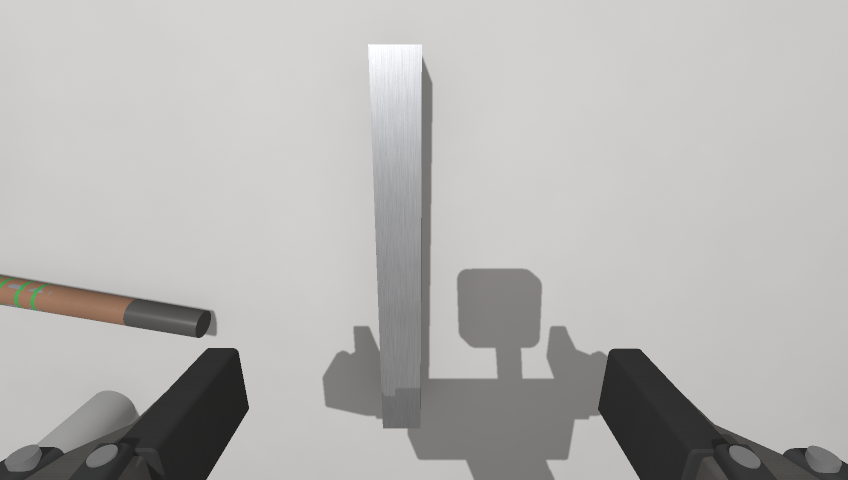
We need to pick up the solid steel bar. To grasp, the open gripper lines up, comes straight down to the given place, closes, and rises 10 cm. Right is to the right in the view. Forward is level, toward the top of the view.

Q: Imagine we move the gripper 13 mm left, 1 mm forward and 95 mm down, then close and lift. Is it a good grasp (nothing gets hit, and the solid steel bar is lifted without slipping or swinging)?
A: Yes

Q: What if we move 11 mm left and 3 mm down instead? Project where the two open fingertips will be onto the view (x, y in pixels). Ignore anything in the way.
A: (212, 373) and (561, 373)

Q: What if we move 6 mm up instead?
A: (234, 394) and (612, 394)

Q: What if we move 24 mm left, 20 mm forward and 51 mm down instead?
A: (236, 255) and (493, 256)

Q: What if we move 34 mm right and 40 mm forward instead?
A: (351, 254) and (756, 255)
